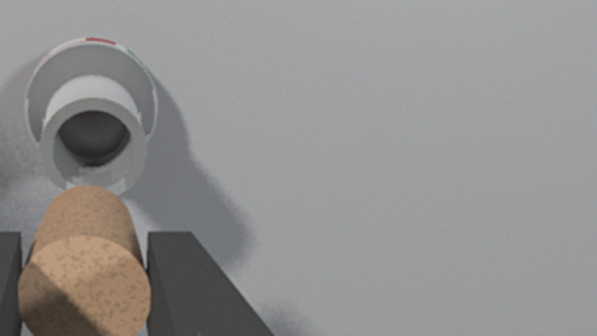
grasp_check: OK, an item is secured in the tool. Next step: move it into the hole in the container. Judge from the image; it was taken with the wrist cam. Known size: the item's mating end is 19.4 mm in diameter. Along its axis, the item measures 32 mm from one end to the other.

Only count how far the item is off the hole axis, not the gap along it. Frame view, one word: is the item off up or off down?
down
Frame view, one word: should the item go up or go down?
up
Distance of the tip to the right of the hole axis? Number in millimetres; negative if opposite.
-1.6
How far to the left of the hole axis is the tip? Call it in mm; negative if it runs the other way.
1.6
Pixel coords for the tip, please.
[87, 228]
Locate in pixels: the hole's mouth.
[93, 150]
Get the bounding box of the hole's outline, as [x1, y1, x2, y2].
[52, 110, 134, 189]
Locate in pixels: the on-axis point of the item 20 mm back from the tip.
[85, 269]
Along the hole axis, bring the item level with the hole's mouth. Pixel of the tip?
[86, 171]
